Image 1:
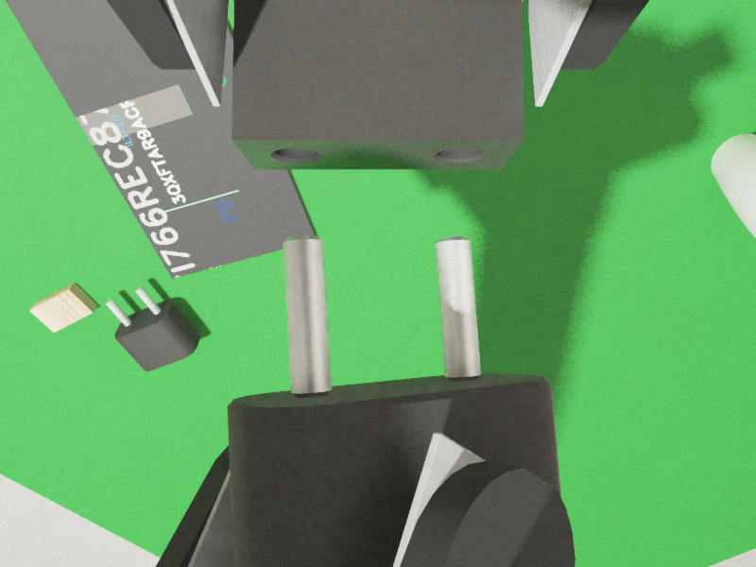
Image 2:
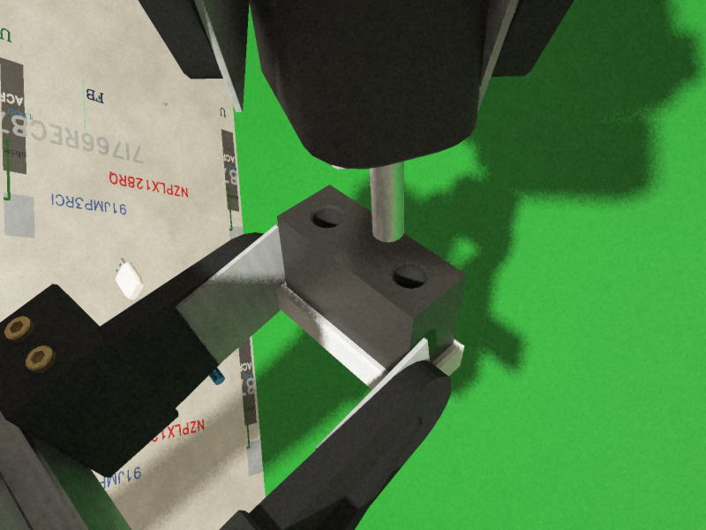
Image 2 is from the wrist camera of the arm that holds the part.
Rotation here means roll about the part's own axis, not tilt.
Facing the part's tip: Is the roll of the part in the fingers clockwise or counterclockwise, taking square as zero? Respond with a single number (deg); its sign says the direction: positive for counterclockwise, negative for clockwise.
-20
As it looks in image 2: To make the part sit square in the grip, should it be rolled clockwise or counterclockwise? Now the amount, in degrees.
clockwise, 20 deg
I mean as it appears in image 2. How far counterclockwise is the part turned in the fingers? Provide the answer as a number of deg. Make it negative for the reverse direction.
+20
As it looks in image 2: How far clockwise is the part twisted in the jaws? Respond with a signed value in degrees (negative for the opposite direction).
-20
